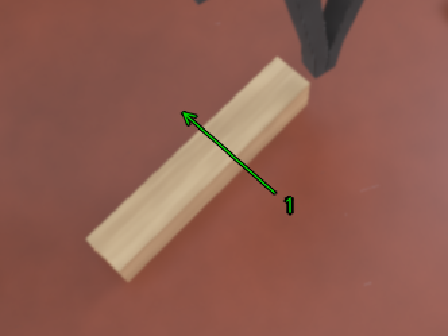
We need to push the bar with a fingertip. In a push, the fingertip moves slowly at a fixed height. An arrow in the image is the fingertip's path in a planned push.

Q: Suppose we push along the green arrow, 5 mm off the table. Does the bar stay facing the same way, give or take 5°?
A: No
